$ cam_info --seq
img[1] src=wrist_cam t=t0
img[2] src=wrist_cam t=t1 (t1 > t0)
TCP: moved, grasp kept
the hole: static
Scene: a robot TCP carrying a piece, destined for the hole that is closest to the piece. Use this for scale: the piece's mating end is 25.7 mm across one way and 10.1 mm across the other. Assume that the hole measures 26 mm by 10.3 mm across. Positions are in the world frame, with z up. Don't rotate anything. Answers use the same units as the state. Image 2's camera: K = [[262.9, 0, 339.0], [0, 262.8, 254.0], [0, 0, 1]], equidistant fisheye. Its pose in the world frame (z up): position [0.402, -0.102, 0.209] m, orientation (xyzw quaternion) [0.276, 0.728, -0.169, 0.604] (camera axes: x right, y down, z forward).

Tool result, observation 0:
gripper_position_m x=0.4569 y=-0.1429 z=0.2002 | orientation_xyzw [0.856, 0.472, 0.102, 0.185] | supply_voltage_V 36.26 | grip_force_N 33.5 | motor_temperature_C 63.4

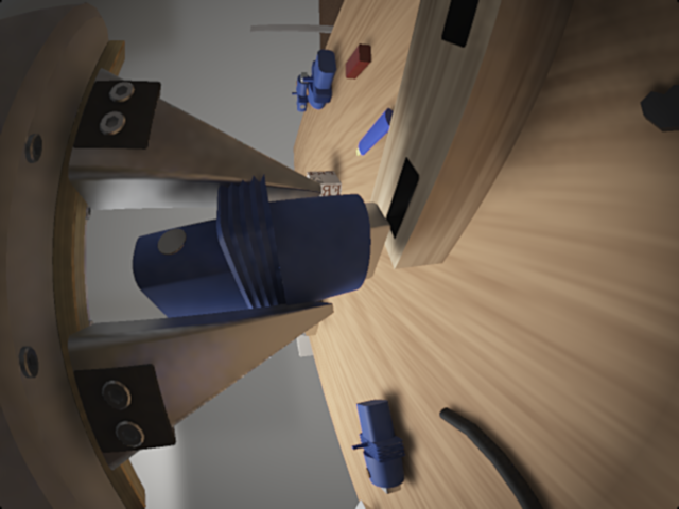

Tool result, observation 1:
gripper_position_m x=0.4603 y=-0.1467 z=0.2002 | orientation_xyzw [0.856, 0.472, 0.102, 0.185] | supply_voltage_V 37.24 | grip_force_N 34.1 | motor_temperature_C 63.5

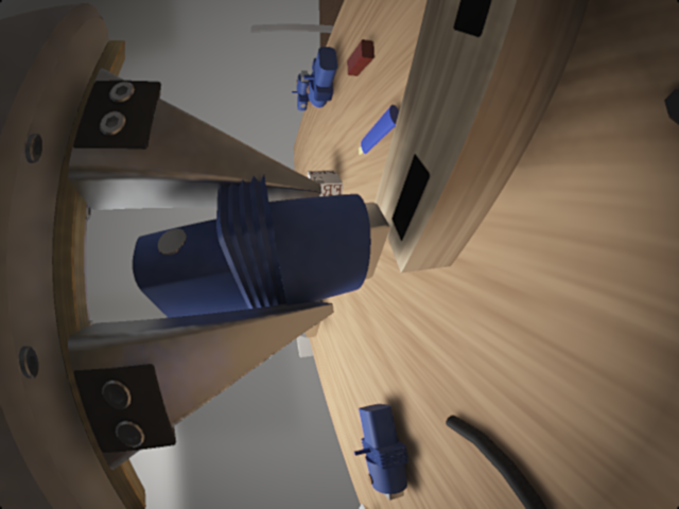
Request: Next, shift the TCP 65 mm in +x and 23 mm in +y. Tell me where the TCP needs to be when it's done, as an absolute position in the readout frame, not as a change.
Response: x=0.5253 y=-0.1237 z=0.2002
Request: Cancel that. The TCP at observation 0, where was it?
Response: x=0.4569 y=-0.1429 z=0.2002
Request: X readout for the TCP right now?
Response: 0.4603 m
